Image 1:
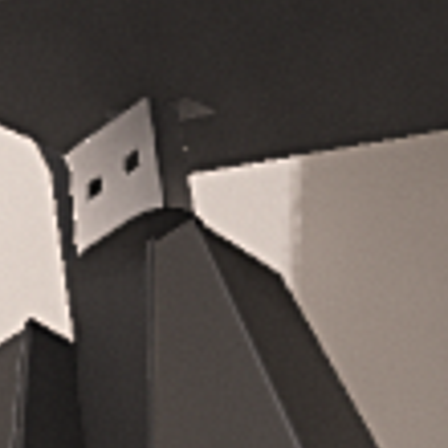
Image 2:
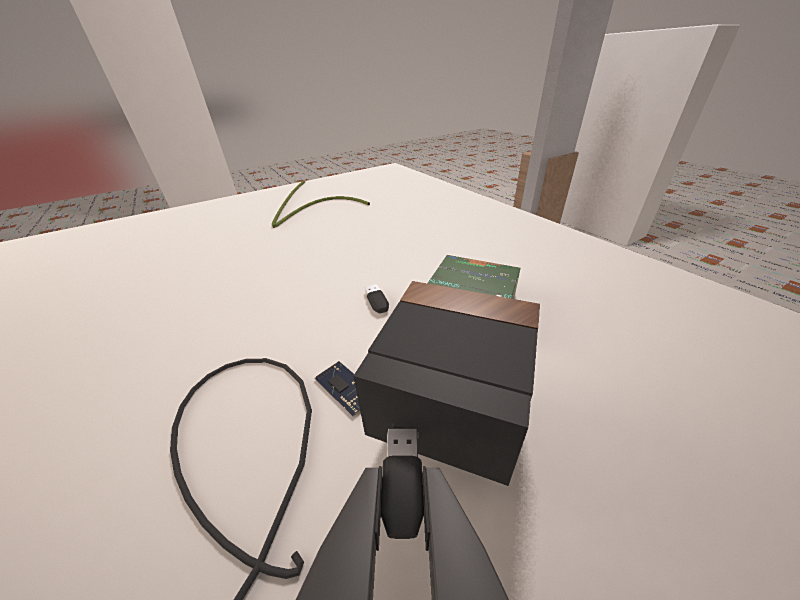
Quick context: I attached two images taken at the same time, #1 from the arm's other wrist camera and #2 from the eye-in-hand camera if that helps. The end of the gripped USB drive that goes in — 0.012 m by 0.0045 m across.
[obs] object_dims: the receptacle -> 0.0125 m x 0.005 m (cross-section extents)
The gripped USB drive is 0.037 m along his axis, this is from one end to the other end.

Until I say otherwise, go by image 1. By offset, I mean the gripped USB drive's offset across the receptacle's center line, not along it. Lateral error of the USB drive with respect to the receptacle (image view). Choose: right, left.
Left
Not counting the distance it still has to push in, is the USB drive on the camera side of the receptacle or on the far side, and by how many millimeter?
On the camera side, 2.8 mm.
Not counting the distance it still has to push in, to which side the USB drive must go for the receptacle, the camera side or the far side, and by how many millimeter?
To the far side, 2.8 mm.
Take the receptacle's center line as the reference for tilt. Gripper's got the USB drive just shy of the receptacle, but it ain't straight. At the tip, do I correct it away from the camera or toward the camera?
Toward
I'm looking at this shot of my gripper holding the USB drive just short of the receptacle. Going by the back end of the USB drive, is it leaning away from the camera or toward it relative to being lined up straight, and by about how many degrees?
Toward the camera, 16°
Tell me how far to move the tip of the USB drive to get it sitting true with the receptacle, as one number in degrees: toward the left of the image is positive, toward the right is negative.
-14°
